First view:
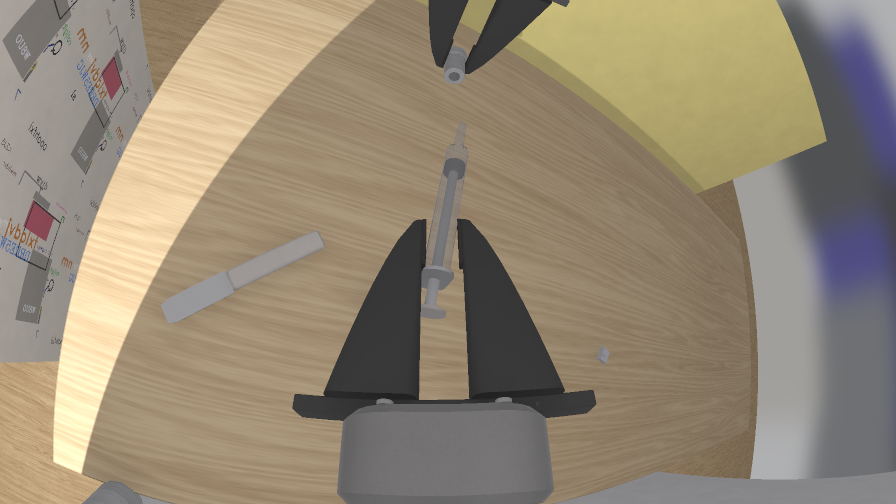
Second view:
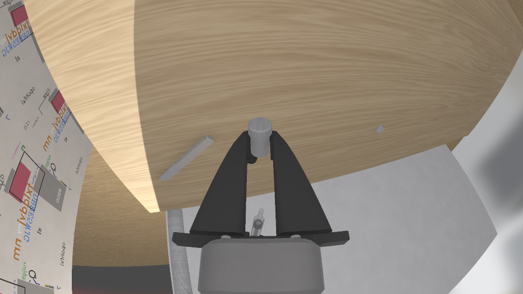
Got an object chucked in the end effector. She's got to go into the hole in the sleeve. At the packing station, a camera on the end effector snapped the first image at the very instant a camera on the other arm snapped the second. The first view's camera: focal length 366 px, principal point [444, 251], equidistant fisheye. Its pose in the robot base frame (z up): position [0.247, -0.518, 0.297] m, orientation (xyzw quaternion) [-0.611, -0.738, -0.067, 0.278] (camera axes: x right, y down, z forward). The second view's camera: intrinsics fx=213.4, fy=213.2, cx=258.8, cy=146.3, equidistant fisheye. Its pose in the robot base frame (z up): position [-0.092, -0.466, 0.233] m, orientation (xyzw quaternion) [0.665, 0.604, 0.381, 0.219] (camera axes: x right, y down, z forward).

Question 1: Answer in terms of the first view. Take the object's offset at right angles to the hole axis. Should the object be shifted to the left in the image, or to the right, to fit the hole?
It should be shifted to the left.
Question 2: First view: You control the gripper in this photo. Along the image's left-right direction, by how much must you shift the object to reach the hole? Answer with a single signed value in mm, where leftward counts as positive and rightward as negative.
+6 mm
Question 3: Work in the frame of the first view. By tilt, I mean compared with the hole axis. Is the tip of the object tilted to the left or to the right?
The tip is tilted to the right.
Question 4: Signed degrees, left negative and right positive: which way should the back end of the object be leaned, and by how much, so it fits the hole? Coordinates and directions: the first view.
+6°
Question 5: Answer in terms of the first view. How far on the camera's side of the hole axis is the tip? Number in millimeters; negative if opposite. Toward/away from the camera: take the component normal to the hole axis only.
+16
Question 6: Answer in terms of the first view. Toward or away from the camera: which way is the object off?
Toward the camera
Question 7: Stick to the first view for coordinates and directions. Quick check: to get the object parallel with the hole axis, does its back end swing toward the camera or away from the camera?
Away
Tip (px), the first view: [462, 124]
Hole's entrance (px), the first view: [454, 76]
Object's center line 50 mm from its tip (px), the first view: [450, 192]
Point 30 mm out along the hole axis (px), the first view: [453, 102]
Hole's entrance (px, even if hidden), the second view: [260, 151]
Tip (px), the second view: [261, 209]
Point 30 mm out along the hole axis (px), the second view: [260, 173]
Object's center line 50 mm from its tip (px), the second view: [256, 229]
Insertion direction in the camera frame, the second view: [-0.01, -0.72, -0.69]
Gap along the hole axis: 67 mm
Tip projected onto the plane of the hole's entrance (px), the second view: [261, 167]
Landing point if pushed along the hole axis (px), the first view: [463, 58]
